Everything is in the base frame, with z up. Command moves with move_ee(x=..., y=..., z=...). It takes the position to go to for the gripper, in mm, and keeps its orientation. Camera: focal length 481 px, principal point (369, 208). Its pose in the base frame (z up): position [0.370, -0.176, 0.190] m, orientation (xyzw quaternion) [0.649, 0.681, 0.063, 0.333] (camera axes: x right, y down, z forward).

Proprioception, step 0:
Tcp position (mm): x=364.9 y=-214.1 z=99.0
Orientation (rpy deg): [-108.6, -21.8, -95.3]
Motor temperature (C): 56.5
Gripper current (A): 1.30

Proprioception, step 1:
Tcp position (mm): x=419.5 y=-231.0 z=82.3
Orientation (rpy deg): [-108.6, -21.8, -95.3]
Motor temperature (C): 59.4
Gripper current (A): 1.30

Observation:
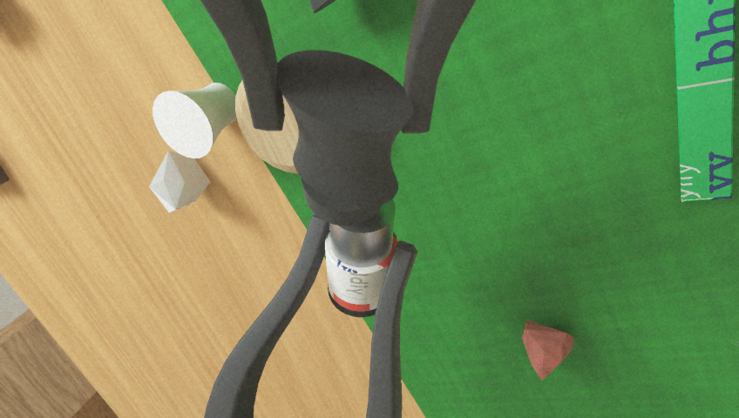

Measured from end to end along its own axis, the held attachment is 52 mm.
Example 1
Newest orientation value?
[-108.6, -21.8, -95.3]
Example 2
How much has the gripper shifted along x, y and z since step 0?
x=54.6 y=-16.9 z=-16.7
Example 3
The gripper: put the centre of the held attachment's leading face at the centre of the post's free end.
move_ee(x=428.0, y=-226.6, z=79.9)
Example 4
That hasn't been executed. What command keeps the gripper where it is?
move_ee(x=419.5, y=-231.0, z=82.3)
